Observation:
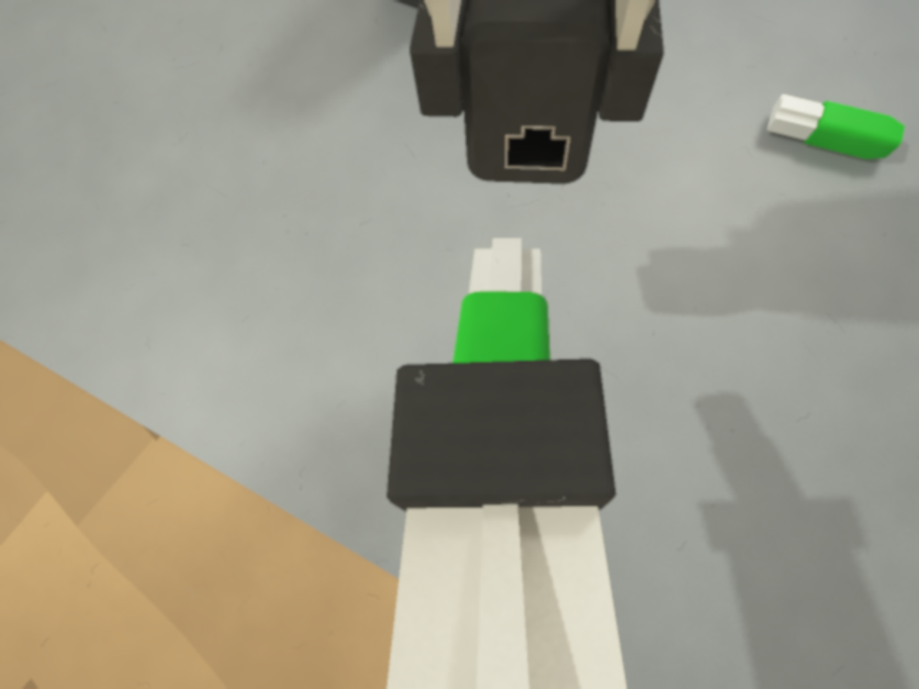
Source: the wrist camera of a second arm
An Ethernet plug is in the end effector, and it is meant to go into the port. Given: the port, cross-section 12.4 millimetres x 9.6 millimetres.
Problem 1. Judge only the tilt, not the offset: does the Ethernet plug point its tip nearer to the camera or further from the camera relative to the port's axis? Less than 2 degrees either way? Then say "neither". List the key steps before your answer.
If it were straight, the Ethernet plug would be seen about 50° from end-on
It's seen about 35° from end-on
Its tail end leans 50 - 35 = 15° nearer to the camera, so its tip points further from the camera
Final answer: Further

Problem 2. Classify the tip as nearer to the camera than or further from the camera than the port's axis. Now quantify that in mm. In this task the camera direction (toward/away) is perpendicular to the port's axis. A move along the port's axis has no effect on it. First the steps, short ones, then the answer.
Tip at (507, 263), port at (536, 152)
Gap along the axis ≈ 30.4 mm
Pushed straight in, it lands at (516, 153)
Its miss has a component of 1.5 px further from the camera
Scale that way ≈ 3.99 px/mm
Offset = 1.5 / 3.99 = 0.4 mm
Final answer: Further, 0.4 mm

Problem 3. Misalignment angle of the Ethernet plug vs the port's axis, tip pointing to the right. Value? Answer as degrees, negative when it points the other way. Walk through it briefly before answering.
Tip at (507, 263)
20 mm back along its center line: (503, 339)
If it were straight, that would be at (499, 358)
The difference has a component of 3.3 px to the right
At about 6.32 px/mm, that's 3.3 / 6.32 = 0.5 mm
Its tail end leans asin(0.5 / 20) = 1° that way, so its tip points to the left
Final answer: -1

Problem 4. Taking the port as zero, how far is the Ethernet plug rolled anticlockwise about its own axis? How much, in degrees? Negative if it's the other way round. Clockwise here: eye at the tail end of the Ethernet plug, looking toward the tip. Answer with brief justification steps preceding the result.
Across its tip, its midline runs from (475, 263) to (539, 263)
Matched to the port, that would run from (475, 262) to (539, 264)
So it's rolled about 2° anticlockwise
Final answer: +2

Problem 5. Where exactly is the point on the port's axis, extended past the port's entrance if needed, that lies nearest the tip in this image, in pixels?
(530, 263)
